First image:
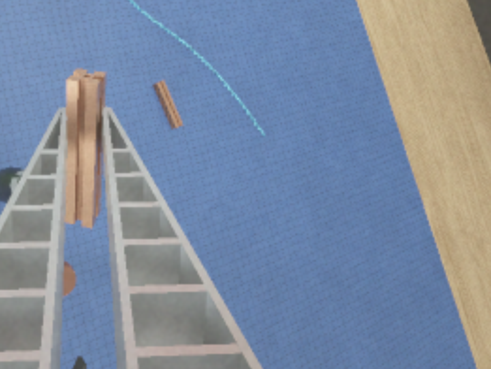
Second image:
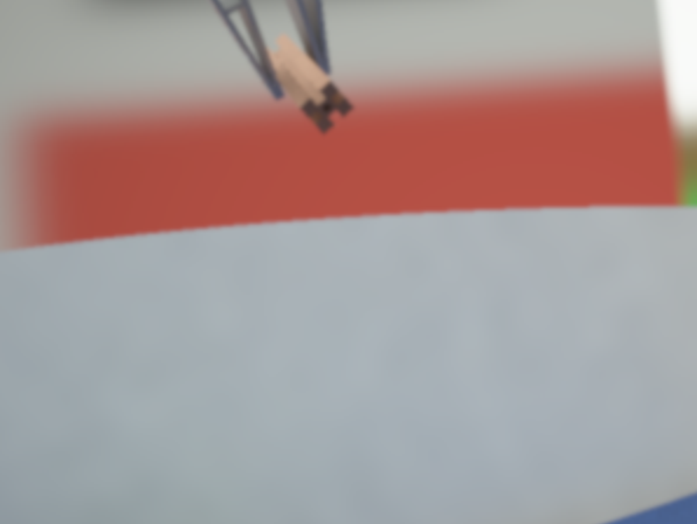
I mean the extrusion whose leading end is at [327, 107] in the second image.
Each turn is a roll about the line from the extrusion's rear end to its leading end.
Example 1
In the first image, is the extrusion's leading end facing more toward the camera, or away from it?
Away
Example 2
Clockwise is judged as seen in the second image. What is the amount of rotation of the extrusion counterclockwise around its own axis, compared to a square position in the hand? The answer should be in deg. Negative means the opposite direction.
18
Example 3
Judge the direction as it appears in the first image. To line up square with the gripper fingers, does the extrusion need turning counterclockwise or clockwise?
Counterclockwise
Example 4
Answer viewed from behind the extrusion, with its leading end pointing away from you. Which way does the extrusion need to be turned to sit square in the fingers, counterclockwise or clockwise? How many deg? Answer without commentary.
18° counterclockwise
